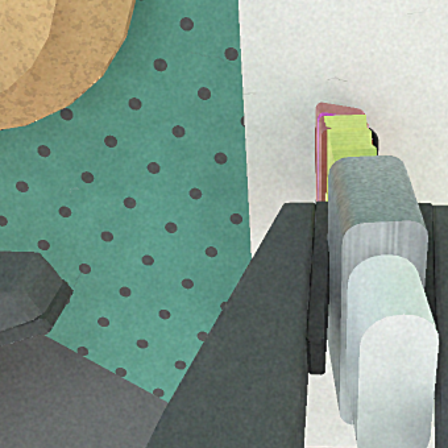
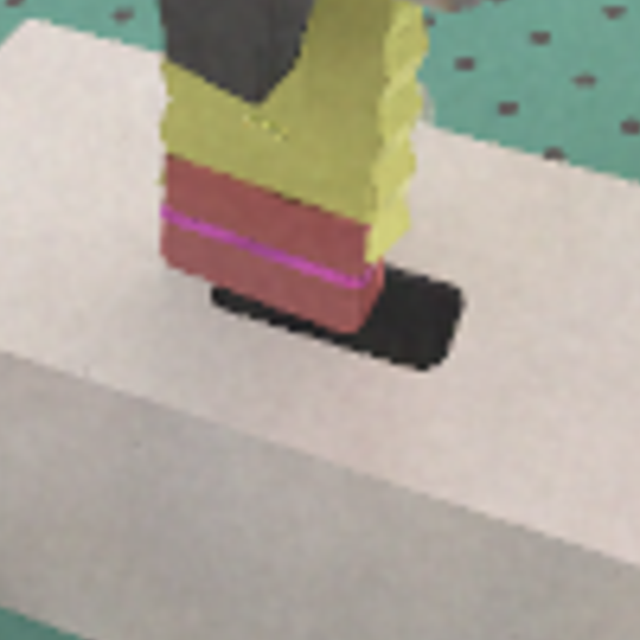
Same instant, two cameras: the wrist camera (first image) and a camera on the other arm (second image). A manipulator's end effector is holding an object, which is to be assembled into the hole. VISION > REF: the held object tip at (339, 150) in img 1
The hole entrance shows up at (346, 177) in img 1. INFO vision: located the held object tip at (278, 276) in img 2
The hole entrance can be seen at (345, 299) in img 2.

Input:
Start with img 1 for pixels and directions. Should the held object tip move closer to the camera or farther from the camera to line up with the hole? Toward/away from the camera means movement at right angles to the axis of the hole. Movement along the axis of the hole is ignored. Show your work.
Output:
Img 1: tip at (339, 150), hole at (346, 177)
Img 2: tip at (278, 276), hole at (345, 299)
Let g be the gap along the axis, d the offset away from img 1's camera, and s the offset to the right in img 1
s ≈ -1.4 mm
In img 1 it looks -3.8 mm out along the axis: 0.44 g + 0.9 d + 0.01 s = -3.8
In img 2 it looks 2.1 mm out along the axis: 0.76 g - 0.38 d + 0.54 s = 2.1
Solving: g = 1.3 mm, d = -4.9 mm
Answer: Farther

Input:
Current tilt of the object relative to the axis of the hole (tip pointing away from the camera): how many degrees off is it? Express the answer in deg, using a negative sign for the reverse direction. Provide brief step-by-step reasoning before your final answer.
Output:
If it were straight, the object would be seen about 25° from end-on
It's seen about 29° from end-on
Its rear end leans 29 - 25 = 4° farther from the camera, so its tip points closer to the camera
Answer: -4

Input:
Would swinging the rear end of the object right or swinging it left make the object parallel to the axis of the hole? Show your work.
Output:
Tip at (339, 150)
50 mm back along its center line: (389, 364)
If it were straight, that would be at (322, 343)
The difference has a component of 69.0 px right
At about 9.03 px/mm, that's 69.0 / 9.03 = 7.6 mm
Its rear end leans asin(7.6 / 50) = 9° that way, so its tip points left
Answer: Left

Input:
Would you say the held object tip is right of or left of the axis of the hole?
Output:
Left

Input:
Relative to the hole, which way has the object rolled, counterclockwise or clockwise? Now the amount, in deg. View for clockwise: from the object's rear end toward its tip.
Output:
1° clockwise
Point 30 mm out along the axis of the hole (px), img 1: (339, 279)
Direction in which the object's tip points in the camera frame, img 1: [-0.12, -0.57, 0.81]
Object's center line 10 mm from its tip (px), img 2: (285, 163)
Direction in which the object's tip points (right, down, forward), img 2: [-0.07, 0.86, 0.50]
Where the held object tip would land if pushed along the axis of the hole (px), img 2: (279, 290)
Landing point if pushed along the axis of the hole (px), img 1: (339, 147)

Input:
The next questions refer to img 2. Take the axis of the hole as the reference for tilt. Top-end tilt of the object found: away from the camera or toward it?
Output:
The top end is tilted 5° away from the camera.

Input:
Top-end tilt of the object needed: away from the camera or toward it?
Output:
The top end needs tilting 5° toward the camera.

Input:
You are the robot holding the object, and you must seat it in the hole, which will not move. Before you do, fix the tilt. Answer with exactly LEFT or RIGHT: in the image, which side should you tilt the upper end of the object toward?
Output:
LEFT
